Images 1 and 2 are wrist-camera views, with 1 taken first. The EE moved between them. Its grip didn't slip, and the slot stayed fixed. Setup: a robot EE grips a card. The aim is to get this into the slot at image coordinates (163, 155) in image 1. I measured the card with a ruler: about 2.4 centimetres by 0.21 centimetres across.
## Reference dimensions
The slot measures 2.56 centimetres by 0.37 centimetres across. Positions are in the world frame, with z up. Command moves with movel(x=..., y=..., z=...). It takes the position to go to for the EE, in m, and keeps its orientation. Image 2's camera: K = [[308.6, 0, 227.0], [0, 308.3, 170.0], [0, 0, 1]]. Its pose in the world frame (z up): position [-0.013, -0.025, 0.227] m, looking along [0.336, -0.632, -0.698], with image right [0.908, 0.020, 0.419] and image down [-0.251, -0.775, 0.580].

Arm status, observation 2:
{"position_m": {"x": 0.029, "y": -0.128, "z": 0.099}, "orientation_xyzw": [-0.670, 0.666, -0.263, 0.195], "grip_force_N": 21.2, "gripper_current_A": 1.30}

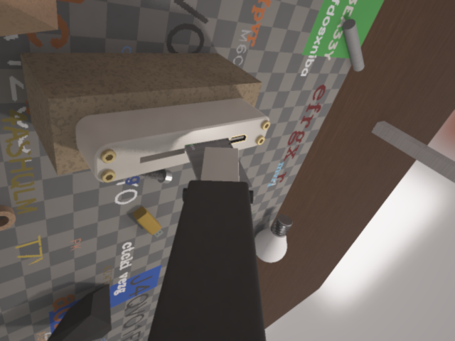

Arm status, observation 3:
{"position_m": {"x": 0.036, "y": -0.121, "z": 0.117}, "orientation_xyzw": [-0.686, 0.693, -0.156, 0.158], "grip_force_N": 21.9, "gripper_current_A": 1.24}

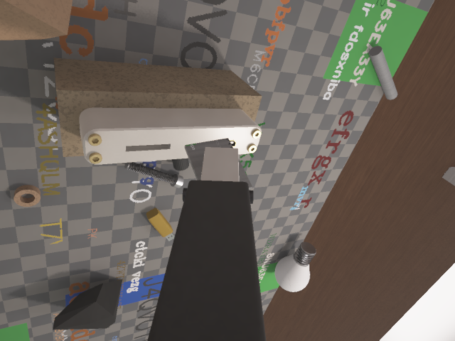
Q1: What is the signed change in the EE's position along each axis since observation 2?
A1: {"x": 0.007, "y": 0.007, "z": 0.018}
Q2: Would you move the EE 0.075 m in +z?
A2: movel(x=0.036, y=-0.121, z=0.192)
